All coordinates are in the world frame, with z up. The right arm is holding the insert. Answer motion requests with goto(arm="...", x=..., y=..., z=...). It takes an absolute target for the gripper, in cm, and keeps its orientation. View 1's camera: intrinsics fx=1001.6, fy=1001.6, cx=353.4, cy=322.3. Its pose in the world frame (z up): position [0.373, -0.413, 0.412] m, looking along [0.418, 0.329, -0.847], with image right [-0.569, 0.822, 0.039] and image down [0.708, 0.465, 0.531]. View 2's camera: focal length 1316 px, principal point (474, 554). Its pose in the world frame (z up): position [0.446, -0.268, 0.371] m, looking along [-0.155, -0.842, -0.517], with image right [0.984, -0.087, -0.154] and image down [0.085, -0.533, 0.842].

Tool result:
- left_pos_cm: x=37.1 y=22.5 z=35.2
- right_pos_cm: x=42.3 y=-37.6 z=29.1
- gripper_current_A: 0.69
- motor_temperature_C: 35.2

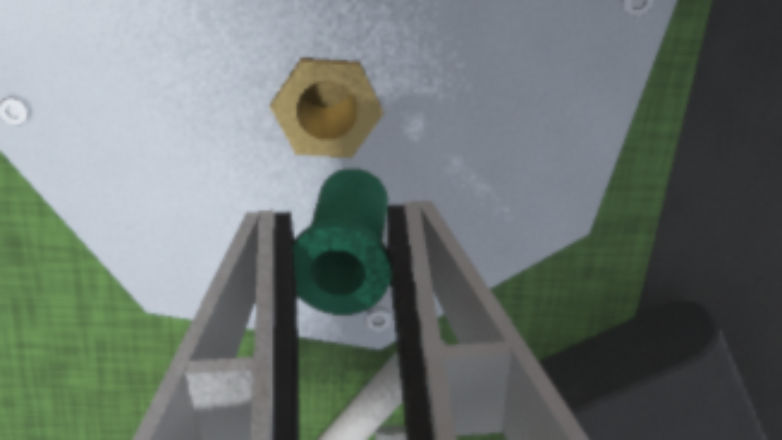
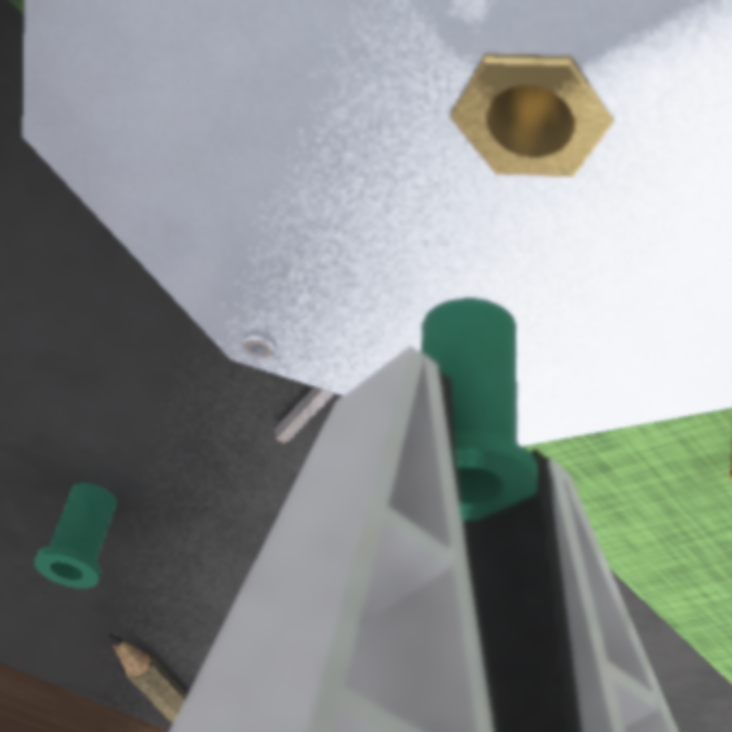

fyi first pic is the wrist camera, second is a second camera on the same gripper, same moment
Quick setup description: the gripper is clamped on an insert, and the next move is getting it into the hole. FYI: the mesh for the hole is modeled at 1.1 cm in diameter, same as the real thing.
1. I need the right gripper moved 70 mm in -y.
goto(arm="right", x=42.3, y=-44.6, z=29.1)

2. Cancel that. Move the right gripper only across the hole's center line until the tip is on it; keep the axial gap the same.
goto(arm="right", x=42.5, y=-37.9, z=29.1)

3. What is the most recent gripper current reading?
0.69 A
